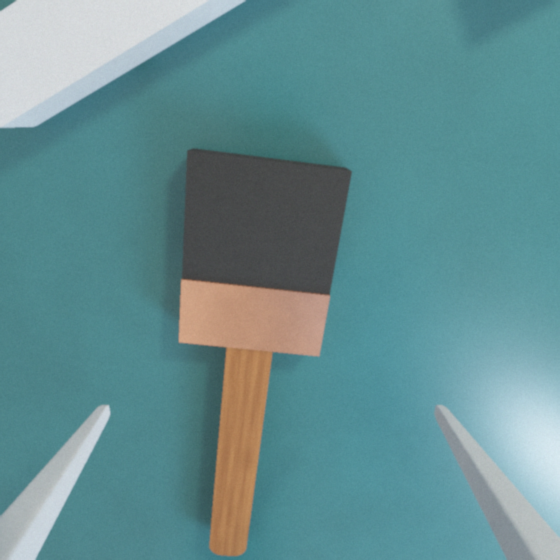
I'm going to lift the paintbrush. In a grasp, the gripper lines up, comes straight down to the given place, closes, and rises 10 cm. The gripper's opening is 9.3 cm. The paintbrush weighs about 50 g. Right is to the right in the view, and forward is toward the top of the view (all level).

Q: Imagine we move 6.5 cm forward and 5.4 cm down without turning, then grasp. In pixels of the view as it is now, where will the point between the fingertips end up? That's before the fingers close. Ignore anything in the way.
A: [273, 159]

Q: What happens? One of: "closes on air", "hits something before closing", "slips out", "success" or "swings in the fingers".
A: slips out

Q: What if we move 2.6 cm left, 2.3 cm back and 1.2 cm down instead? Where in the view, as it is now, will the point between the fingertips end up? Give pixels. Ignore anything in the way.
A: [195, 443]

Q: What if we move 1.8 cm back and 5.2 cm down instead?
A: [273, 363]
